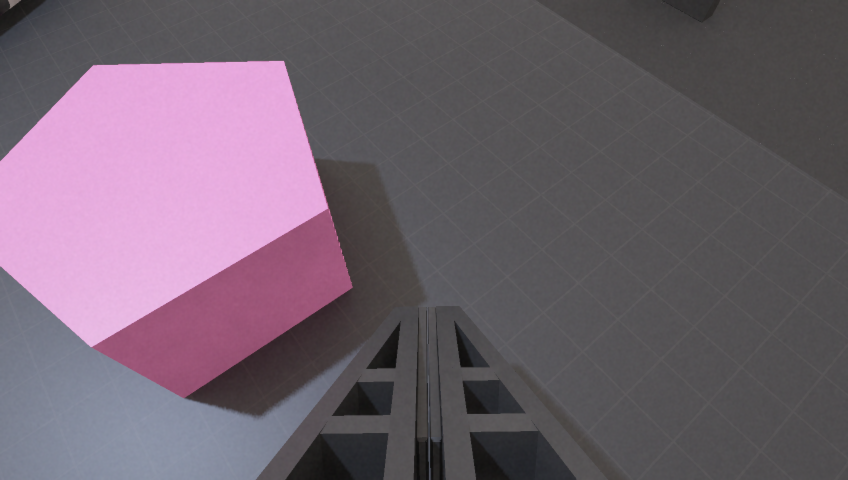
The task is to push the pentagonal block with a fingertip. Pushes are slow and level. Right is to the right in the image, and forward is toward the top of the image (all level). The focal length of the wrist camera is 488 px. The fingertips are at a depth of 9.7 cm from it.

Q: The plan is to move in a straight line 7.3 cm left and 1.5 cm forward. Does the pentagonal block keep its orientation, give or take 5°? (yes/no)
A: no

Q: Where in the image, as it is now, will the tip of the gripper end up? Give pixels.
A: (90, 260)

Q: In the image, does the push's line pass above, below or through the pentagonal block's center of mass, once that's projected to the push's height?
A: Below it

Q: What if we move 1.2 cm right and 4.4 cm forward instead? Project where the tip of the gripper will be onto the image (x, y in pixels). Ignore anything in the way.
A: (476, 156)

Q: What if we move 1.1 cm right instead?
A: (482, 326)

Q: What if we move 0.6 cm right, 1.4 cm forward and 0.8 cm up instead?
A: (457, 246)
